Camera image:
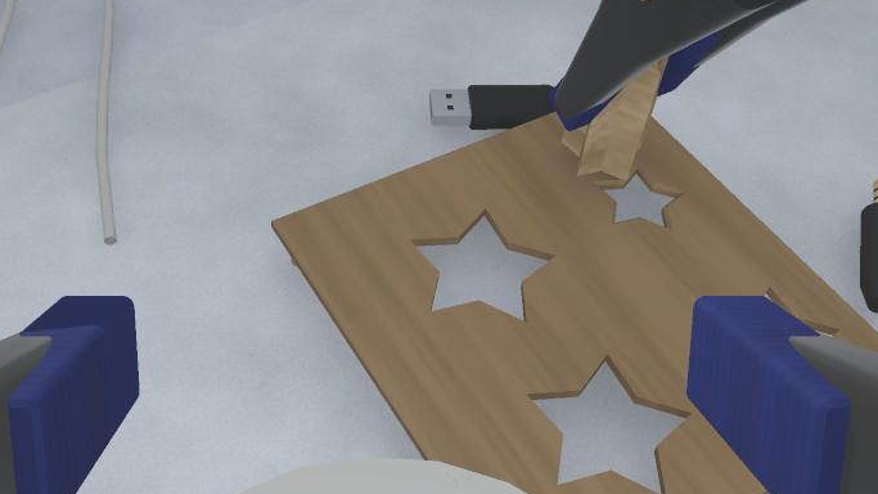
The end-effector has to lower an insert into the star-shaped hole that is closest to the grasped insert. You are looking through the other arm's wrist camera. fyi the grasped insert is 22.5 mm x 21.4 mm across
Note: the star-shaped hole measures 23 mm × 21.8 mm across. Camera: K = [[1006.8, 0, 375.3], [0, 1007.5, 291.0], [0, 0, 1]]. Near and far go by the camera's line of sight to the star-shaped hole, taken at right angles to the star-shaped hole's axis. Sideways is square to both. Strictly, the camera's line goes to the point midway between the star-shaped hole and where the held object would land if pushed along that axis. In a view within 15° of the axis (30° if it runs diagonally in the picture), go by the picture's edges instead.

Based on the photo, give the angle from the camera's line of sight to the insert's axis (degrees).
47
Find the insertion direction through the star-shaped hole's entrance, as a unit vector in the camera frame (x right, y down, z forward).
[-0.03, 0.61, 0.79]
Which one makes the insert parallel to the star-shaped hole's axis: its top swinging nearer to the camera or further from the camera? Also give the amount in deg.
0 deg
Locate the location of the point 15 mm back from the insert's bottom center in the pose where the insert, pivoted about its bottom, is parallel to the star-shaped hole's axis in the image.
[611, 116]
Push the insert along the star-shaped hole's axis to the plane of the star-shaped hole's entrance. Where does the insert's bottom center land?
[599, 159]
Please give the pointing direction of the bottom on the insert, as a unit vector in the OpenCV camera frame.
[-0.03, 0.61, 0.79]
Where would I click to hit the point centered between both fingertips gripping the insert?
[612, 92]
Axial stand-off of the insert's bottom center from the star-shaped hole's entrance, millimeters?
1.1 mm
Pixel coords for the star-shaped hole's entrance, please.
[640, 197]
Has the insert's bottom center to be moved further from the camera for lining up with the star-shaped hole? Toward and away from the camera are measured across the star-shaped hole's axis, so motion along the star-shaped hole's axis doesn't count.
no
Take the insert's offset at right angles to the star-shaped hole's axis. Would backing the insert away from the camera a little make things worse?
Yes
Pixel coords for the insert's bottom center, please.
[600, 156]
